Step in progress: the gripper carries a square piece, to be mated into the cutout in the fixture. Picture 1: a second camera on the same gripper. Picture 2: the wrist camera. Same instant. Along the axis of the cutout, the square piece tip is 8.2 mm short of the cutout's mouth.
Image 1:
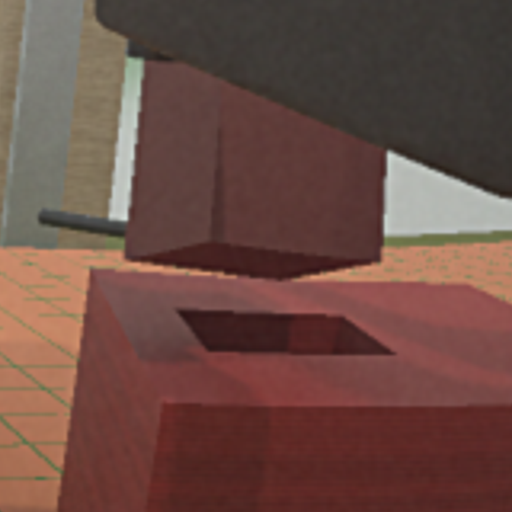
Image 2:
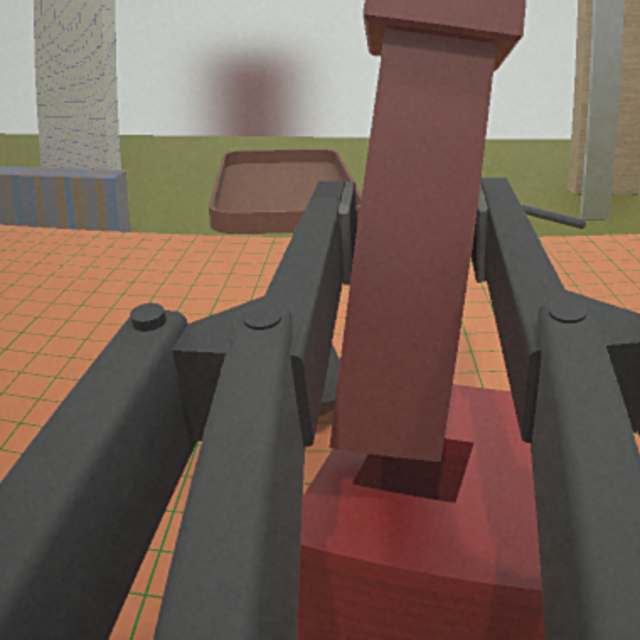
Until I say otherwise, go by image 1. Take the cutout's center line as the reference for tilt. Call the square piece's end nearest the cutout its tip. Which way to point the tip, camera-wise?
Away from the camera.
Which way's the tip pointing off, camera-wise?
Toward the camera.
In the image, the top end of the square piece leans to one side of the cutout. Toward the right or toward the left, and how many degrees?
Toward the left, 3°
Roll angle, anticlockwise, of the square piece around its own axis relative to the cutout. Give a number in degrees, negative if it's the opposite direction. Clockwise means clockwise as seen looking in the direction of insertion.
15
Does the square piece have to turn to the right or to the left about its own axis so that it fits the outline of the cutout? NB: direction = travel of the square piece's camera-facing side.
Left
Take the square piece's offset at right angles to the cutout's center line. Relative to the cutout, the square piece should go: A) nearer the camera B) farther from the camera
B
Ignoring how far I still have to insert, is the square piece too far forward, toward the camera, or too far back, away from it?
It's too far forward.
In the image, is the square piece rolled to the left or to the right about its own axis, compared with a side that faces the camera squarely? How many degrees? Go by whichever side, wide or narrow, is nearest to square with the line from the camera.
Right, 29°
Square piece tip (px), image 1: (248, 263)
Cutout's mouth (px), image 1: (280, 332)
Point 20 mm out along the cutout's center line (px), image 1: (302, 153)
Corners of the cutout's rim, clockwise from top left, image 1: (173, 308), (341, 314), (399, 355), (207, 351)
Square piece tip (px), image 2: (385, 436)
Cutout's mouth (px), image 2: (415, 463)
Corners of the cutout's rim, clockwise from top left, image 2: (382, 427), (474, 442), (455, 503), (351, 484)
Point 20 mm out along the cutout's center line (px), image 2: (418, 383)
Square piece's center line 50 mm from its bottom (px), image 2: (419, 185)
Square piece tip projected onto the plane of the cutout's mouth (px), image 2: (385, 468)
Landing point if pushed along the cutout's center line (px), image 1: (238, 337)
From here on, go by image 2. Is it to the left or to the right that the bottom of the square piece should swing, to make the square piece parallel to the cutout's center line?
Right
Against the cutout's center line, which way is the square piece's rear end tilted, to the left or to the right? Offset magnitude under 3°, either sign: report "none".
Right
